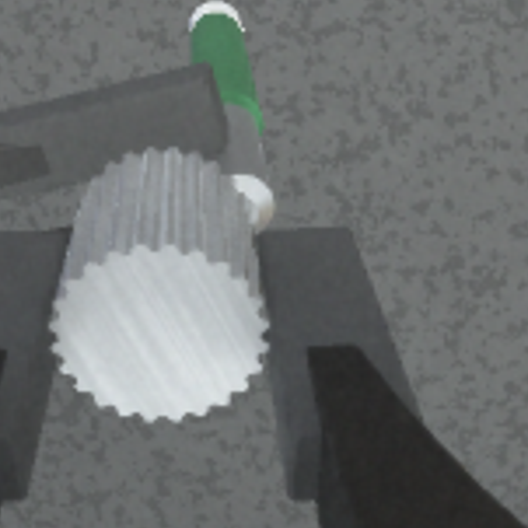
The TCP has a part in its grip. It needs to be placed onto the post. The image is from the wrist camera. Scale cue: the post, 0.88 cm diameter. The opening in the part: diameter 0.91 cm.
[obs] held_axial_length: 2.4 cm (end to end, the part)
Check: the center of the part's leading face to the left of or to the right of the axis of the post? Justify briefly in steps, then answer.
Leading end at [164, 226], post at [238, 214]
Gap along the axis ≈ 2.9 mm
Pushed straight on, it lands at [165, 215]
Its miss has a component of 73.8 px left
Scale that way ≈ 8.39 px/mm
Offset = 73.8 / 8.39 = 8.8 mm
Answer: Left
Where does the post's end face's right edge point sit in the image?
[258, 213]
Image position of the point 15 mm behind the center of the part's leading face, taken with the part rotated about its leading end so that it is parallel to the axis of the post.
[161, 291]
